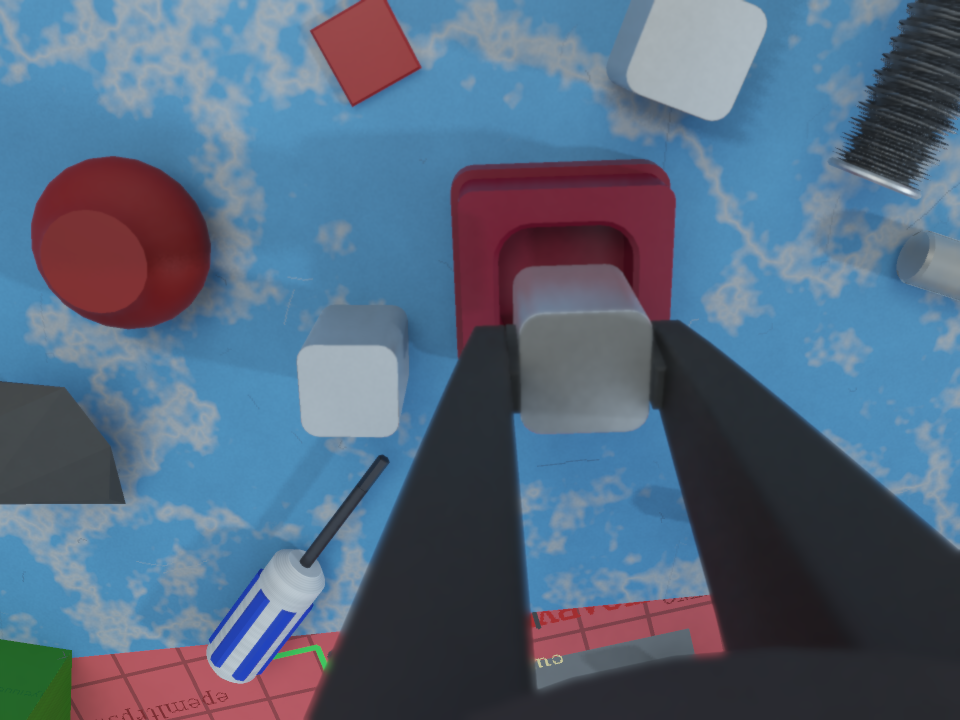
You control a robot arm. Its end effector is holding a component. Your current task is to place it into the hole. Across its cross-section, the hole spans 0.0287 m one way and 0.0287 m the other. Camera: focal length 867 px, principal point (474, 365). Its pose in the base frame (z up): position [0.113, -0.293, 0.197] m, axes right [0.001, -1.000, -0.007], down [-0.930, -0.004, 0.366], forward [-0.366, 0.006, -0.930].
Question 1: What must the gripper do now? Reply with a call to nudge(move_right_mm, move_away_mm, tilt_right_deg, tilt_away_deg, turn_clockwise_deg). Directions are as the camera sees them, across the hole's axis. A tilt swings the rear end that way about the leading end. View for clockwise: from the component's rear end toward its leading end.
nudge(1.0, 0.3, 0, 0, 0)

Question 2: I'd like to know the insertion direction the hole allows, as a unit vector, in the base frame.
[0.00, 0.00, -1.00]

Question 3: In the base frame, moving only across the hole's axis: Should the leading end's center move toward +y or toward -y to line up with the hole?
-y

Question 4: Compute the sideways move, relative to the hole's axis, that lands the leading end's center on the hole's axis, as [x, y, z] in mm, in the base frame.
[0.0, -1.1, 0.0]
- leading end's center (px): (568, 318)
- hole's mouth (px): (566, 293)
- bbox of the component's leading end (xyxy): [512, 263, 625, 371]
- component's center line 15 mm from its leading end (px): (576, 345)
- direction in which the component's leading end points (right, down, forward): [0.01, -0.37, 0.93]
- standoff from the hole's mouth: 17 mm
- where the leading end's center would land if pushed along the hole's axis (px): (561, 293)
